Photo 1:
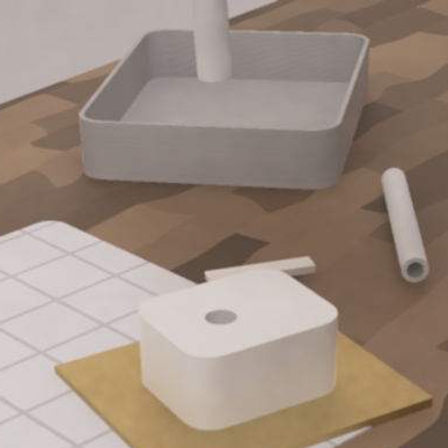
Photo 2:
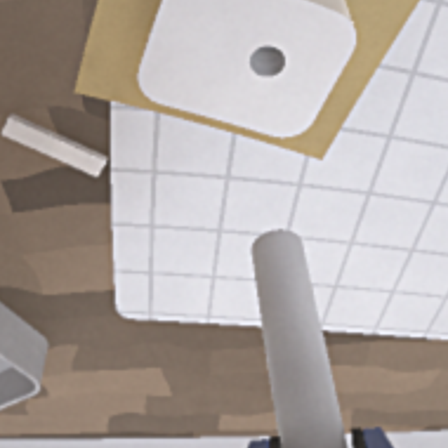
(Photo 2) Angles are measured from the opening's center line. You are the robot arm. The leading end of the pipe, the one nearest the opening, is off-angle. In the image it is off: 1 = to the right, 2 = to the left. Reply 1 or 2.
2
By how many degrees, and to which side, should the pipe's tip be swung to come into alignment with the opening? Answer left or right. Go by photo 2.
5 degrees, right
